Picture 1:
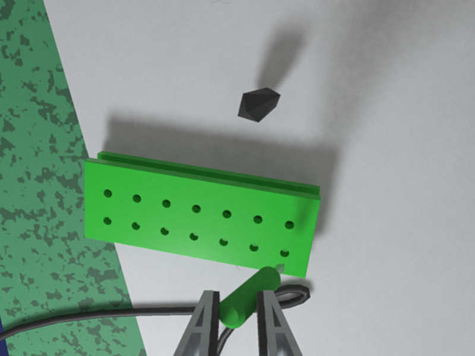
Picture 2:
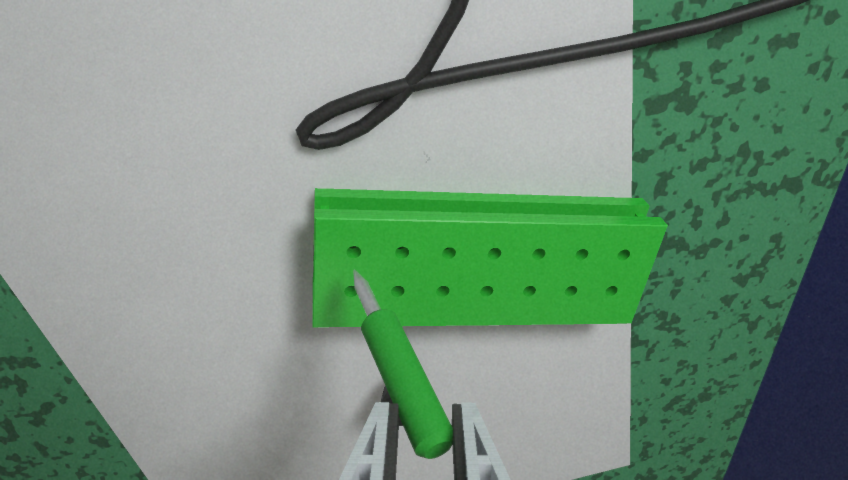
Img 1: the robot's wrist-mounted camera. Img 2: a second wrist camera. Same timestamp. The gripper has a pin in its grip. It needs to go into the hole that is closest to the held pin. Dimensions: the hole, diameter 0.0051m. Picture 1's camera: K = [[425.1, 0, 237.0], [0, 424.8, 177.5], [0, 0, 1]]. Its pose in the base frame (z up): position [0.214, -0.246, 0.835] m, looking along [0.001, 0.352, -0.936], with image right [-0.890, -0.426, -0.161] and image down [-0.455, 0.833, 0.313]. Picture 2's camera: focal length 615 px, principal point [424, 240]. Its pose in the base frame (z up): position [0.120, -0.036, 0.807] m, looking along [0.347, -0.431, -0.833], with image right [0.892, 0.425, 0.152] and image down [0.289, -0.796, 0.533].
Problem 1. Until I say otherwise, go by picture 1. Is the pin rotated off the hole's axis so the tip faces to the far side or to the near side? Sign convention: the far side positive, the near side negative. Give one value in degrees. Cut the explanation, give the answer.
10.9

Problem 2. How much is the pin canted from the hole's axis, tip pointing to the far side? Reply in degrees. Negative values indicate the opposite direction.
10.9

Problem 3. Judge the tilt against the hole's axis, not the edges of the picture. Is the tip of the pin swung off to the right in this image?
Yes.

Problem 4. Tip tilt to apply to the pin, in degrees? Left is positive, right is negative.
+15.4°

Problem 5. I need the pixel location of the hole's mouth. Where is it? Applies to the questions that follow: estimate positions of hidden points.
[284, 253]

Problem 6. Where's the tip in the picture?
[284, 264]

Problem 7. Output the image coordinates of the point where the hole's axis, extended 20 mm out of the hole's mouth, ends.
[282, 272]

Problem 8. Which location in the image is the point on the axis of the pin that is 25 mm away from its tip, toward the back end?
[267, 279]

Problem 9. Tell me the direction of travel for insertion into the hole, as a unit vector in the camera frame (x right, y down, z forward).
[0.16, -0.31, 0.94]

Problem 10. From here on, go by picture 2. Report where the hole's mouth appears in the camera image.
[353, 252]

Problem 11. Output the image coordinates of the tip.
[354, 270]

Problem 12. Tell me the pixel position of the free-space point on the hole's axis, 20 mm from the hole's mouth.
[357, 286]

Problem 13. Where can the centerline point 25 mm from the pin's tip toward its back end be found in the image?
[380, 326]

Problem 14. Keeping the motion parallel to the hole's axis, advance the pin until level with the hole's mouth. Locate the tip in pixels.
[352, 251]

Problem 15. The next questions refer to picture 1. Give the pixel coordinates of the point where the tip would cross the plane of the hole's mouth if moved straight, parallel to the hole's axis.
[285, 253]

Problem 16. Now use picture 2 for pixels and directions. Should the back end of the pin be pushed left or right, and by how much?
Left, 14.4°

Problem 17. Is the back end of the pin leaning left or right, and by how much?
Right, 14.4°

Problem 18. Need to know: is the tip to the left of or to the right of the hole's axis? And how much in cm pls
0.0 cm
